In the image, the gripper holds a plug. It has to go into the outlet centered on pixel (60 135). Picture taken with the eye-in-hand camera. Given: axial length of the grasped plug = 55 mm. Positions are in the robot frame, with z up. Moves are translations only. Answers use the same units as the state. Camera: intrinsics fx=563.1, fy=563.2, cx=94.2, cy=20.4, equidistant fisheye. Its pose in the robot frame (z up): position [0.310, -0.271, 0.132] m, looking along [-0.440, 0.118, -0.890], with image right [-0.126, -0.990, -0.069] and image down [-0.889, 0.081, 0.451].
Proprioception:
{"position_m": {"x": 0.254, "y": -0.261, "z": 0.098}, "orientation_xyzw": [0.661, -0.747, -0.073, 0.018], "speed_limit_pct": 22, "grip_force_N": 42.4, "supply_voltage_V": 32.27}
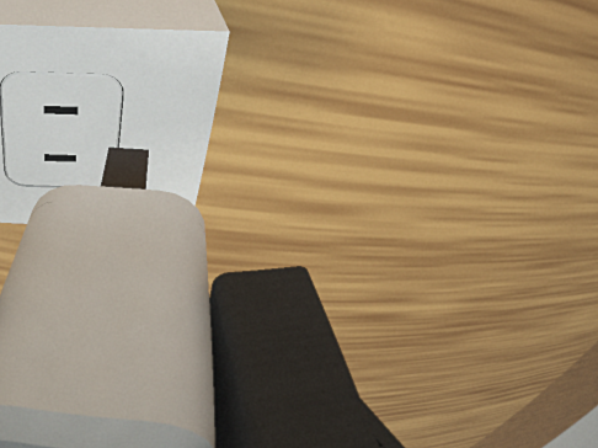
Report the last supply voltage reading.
32.27 V

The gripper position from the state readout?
{"x": 0.254, "y": -0.261, "z": 0.098}
